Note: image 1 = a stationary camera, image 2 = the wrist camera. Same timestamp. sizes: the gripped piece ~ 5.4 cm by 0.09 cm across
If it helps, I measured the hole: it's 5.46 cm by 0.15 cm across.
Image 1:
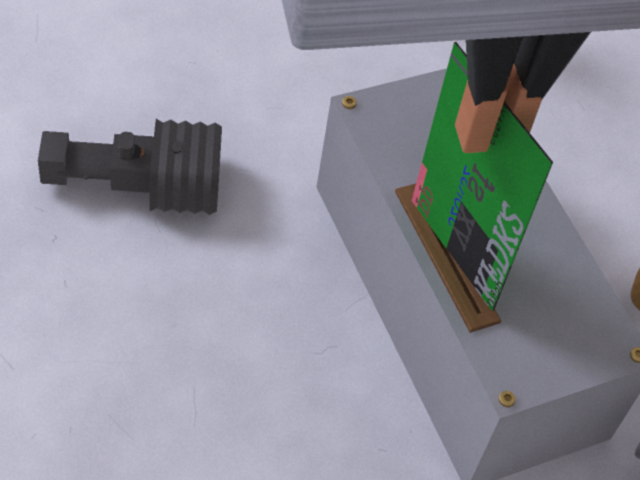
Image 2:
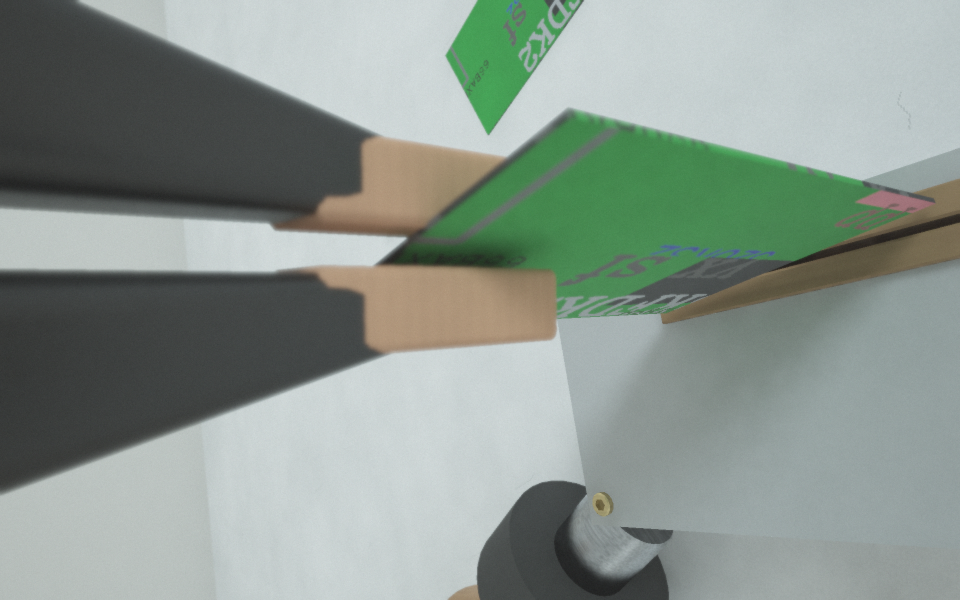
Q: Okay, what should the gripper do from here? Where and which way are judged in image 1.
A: Roll the gripped piece 8° clockwise, as seen from its rear end. Move the gripped piece 1.9 mm left and 1.8 mm farther from the camera. Then push it straight in.

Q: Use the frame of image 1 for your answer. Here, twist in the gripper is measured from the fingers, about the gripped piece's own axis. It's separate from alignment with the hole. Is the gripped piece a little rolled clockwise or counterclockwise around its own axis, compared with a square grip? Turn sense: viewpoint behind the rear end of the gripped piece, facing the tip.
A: Counterclockwise
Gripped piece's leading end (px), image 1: [451, 254]
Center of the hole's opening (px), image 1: [447, 252]
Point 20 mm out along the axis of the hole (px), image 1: [457, 220]
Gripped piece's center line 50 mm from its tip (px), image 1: [479, 170]
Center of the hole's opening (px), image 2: [797, 260]
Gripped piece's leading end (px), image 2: [779, 264]
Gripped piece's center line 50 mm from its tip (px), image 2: [610, 259]
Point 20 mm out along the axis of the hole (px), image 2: [743, 258]
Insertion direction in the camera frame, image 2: [0.77, -0.02, 0.63]
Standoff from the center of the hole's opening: 2.0 mm
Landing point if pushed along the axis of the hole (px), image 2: [784, 265]
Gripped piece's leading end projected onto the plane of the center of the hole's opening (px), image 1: [450, 257]
